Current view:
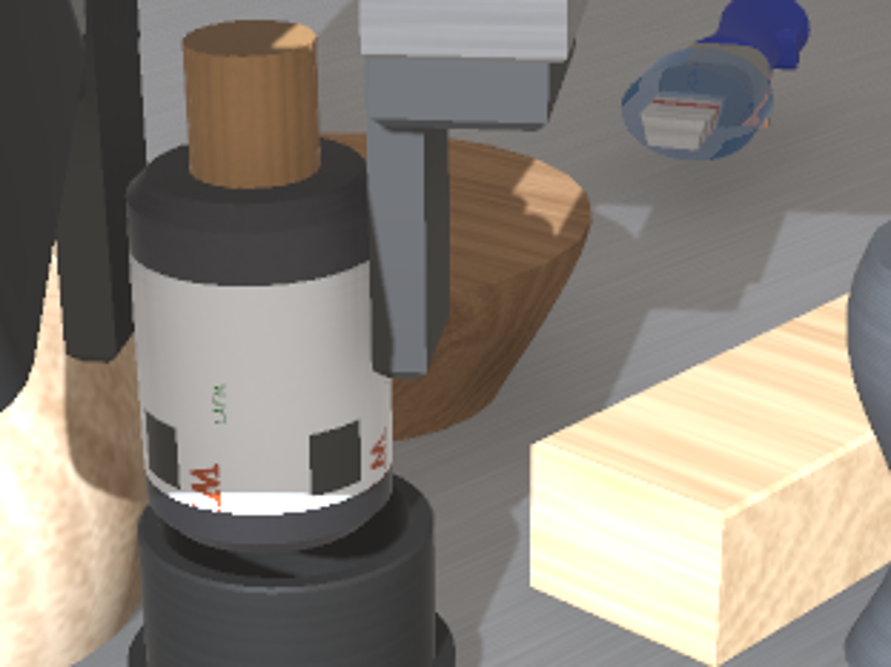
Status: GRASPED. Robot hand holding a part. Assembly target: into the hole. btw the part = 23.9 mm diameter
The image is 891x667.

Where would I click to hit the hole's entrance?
(285, 517)
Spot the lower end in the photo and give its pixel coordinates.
(270, 505)
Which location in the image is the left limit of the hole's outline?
(159, 522)
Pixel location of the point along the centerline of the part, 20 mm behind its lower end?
(262, 315)
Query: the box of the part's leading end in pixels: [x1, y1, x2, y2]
[169, 461, 372, 553]
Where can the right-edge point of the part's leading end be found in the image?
(372, 500)
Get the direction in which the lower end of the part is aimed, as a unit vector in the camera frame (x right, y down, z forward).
[0.03, 0.89, 0.45]
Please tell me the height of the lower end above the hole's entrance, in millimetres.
3
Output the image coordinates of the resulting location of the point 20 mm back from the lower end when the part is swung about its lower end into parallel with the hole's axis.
(262, 315)
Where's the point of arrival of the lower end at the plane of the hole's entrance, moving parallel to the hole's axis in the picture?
(272, 536)
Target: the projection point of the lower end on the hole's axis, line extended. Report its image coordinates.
(284, 486)
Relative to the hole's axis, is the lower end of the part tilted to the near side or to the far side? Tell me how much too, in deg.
0 deg
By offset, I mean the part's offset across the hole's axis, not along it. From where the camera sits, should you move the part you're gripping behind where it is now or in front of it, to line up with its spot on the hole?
Behind
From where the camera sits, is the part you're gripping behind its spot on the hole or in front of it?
In front
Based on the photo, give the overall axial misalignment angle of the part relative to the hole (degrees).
0
